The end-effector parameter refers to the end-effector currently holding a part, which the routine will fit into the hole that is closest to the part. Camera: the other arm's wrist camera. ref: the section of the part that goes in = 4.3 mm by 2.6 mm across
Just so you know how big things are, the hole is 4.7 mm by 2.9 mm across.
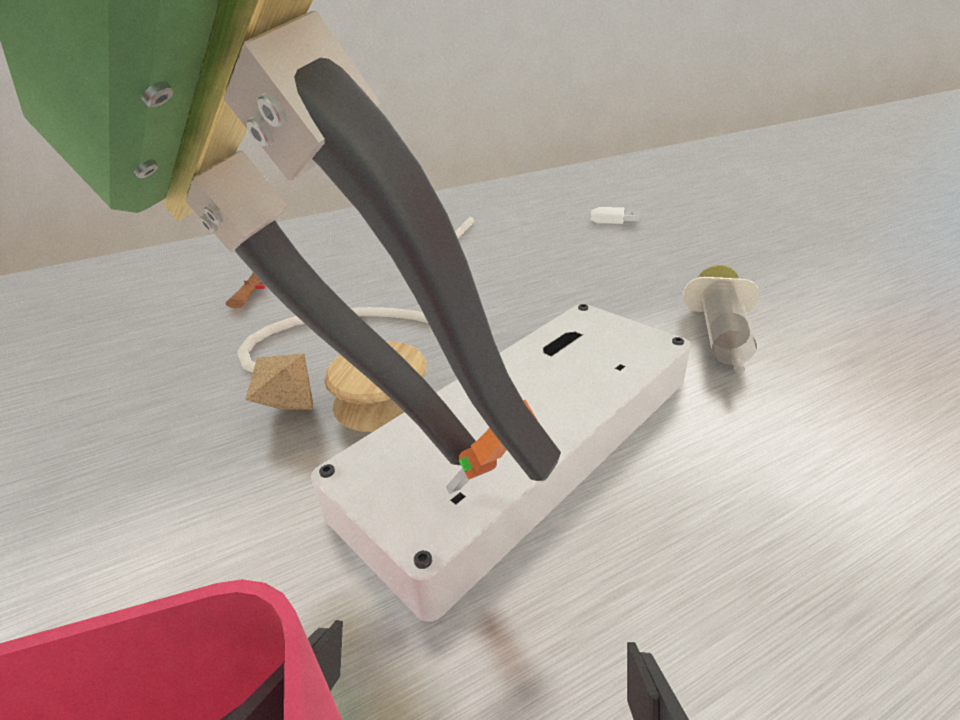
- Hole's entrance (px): (458, 498)
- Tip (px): (452, 488)
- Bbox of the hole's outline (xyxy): [449, 491, 466, 505]
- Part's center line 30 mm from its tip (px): (489, 447)
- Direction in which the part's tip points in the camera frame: [-0.37, 0.57, 0.74]
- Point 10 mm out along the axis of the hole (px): (455, 476)
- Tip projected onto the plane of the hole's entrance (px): (453, 495)
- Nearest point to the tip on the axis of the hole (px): (457, 490)

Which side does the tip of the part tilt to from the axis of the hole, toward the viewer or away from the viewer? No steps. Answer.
Away

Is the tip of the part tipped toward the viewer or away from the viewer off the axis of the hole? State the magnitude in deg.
Away, 23°

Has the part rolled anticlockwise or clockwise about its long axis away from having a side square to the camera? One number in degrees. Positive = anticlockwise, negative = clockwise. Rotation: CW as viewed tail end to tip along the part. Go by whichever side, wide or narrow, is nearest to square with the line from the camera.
-23

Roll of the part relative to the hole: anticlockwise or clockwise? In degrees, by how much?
Clockwise, 13°

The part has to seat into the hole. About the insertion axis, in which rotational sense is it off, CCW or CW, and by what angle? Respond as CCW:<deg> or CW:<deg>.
CW:13

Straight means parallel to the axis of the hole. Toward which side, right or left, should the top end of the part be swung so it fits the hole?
left

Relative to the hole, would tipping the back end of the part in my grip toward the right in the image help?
No

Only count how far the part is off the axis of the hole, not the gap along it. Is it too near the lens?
No

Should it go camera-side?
Yes.
